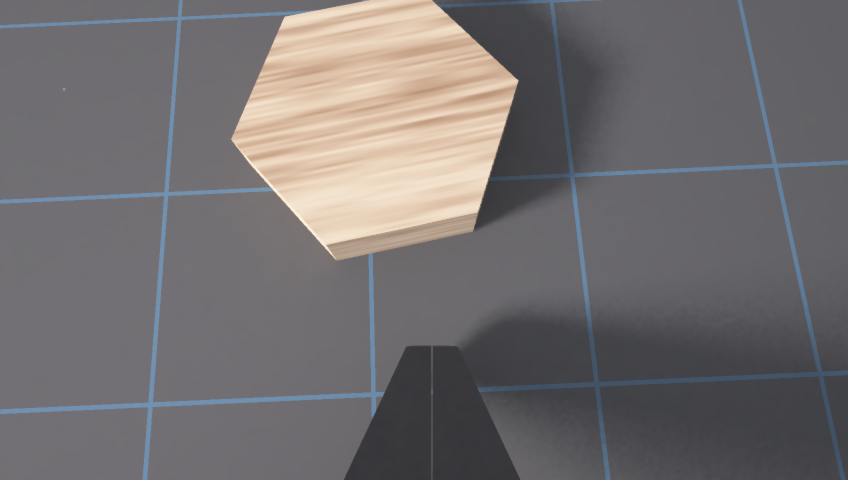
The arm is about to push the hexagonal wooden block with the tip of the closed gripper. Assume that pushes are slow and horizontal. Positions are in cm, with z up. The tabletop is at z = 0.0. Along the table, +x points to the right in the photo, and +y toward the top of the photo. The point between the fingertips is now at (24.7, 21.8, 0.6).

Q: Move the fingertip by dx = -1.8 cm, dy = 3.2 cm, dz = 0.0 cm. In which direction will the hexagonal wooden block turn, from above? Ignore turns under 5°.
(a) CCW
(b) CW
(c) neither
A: b

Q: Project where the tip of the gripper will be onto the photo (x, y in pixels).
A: (348, 212)

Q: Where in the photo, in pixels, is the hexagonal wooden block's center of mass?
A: (379, 124)

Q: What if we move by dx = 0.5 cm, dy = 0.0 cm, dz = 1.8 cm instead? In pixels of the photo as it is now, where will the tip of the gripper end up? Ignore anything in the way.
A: (458, 355)
